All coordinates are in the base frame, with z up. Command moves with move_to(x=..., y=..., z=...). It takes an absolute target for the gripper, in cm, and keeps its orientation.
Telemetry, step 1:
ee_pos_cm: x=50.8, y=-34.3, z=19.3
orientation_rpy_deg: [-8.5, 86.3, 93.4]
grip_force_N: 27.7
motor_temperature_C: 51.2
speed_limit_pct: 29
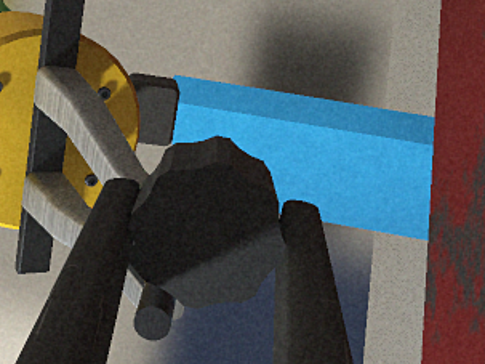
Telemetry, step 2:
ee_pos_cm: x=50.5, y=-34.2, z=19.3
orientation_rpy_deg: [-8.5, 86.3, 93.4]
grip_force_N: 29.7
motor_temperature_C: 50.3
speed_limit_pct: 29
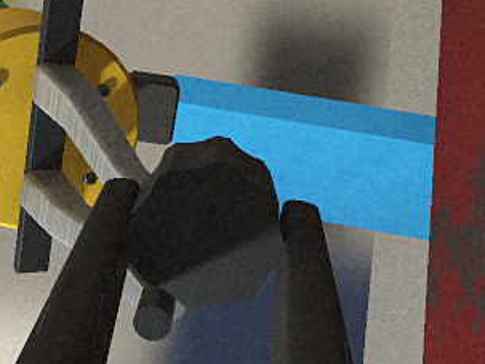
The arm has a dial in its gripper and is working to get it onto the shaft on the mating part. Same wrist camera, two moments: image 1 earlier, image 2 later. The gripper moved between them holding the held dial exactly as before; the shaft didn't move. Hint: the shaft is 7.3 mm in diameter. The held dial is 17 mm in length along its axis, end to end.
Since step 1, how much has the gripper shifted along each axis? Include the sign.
x=-0.3, y=0.1, z=0.0
